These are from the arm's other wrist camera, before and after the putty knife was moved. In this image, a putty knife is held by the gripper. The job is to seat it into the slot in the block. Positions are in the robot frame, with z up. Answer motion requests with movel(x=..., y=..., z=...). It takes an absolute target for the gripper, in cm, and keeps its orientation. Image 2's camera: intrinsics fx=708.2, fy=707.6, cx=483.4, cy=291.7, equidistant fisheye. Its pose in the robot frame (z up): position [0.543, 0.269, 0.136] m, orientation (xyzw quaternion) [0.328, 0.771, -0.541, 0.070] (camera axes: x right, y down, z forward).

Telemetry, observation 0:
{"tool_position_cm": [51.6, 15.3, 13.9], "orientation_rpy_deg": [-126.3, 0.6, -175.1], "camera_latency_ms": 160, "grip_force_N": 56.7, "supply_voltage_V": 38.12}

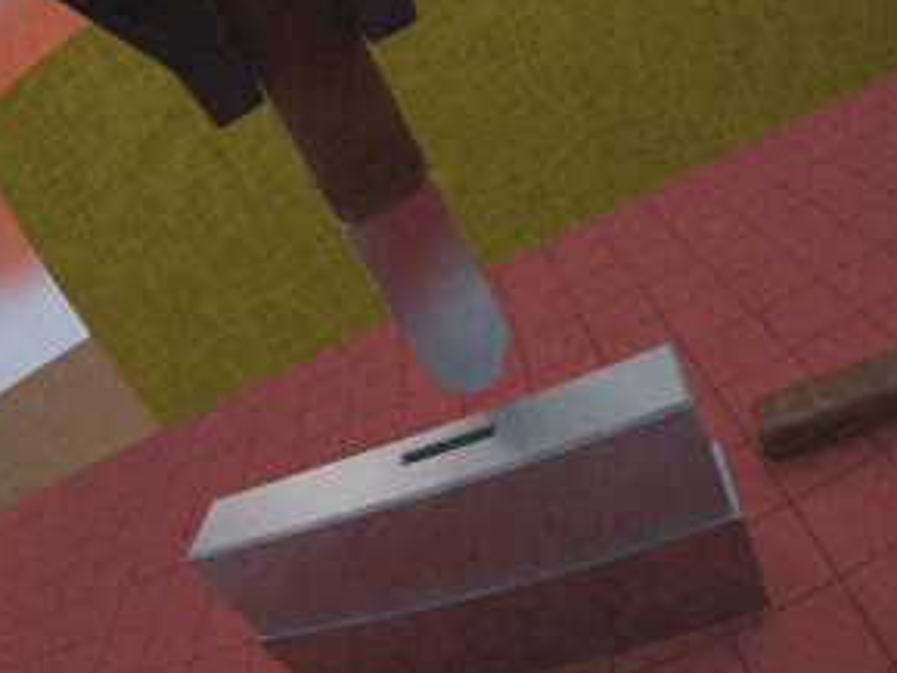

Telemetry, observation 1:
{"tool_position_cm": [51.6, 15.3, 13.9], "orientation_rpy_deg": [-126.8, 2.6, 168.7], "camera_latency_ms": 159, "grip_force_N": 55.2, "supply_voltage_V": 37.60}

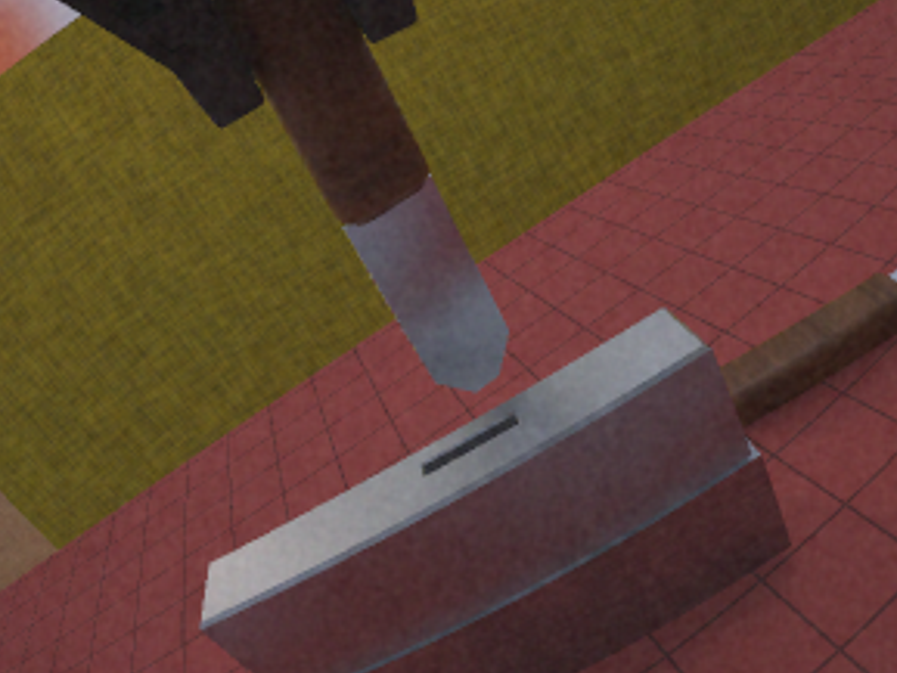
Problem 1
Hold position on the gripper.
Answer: movel(x=51.6, y=15.3, z=13.9)
